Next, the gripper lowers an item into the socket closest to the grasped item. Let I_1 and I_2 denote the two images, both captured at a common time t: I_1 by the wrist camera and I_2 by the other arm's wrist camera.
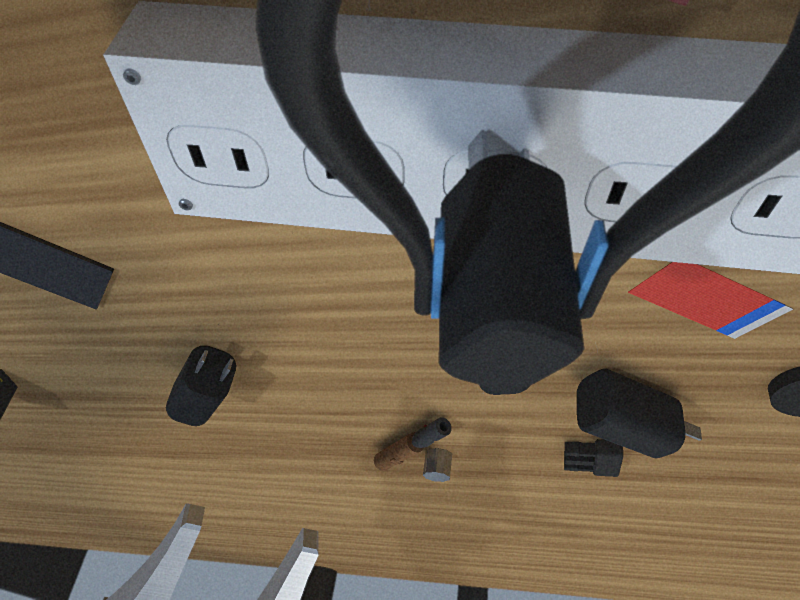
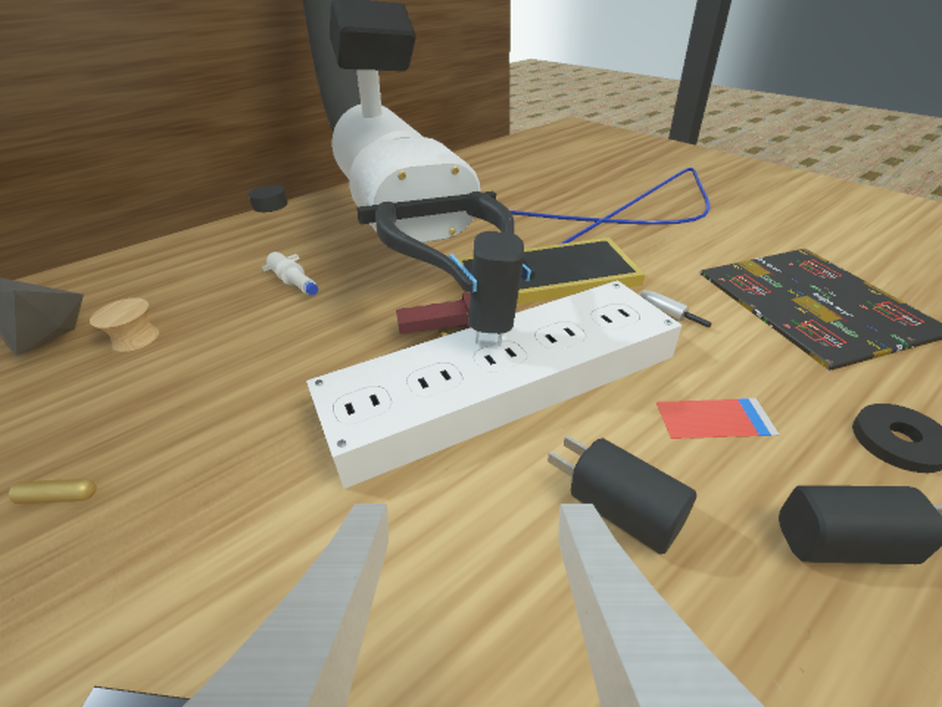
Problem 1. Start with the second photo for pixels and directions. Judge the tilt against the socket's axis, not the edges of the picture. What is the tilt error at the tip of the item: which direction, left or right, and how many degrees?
Left, 6.2°
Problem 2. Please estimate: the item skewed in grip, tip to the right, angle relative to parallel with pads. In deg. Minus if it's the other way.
+0.4
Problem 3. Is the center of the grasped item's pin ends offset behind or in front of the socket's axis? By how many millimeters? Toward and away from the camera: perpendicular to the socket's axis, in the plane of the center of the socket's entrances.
behind, 11.6 mm
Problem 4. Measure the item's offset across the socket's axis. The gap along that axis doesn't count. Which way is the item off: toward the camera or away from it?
Away from the camera, 11.6 mm.
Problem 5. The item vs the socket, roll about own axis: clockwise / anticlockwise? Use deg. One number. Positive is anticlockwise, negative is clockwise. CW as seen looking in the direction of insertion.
-28.3
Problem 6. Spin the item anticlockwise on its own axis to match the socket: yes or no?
yes
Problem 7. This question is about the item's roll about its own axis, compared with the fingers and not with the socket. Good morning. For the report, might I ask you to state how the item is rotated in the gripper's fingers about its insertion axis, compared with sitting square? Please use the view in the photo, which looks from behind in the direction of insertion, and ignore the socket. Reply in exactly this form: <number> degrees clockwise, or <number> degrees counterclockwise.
28.2 degrees clockwise
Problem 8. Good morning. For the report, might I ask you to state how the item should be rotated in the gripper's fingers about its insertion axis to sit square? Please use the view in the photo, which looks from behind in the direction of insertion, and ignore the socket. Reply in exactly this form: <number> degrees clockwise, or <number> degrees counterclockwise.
28.2 degrees counterclockwise
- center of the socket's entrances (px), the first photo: (494, 182)
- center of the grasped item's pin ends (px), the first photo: (498, 146)
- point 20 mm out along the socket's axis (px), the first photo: (490, 238)
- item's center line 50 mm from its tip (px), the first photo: (507, 318)
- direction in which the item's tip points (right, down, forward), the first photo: [0.04, -0.86, 0.52]
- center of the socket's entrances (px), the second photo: (500, 356)
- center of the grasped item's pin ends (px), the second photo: (488, 341)
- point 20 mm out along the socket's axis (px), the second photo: (500, 326)
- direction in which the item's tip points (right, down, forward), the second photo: [-0.07, 0.75, 0.66]
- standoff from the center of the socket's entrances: 0.9 mm
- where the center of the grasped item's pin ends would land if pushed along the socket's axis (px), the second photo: (488, 343)
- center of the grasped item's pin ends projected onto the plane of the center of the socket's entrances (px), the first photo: (498, 144)
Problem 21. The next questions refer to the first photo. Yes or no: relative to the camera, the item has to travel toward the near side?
No
